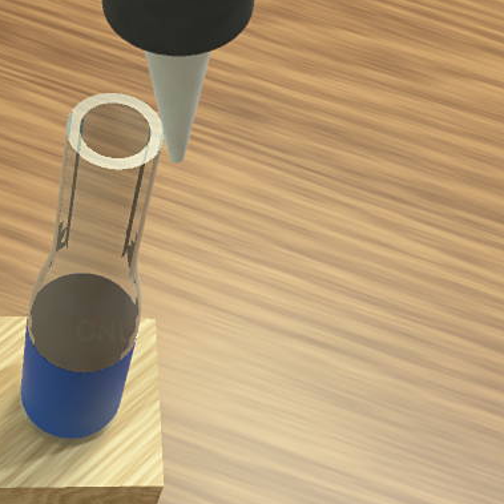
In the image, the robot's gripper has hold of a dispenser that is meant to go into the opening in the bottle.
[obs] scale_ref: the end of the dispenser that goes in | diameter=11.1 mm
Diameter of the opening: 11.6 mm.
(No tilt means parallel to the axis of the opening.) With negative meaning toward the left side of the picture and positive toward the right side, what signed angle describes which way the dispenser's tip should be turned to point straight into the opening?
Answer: -8.0°

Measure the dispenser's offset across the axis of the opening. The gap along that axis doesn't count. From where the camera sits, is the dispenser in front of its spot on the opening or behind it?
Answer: in front

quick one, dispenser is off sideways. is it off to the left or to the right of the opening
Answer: to the right

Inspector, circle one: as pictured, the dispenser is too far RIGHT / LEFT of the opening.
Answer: Right

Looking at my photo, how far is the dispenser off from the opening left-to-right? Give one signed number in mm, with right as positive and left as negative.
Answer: +10 mm

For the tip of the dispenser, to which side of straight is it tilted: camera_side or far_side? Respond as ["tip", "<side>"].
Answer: ["tip", "far_side"]

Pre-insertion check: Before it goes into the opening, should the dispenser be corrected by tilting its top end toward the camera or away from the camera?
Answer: Its top end should be tilted 3.1° away from the camera.
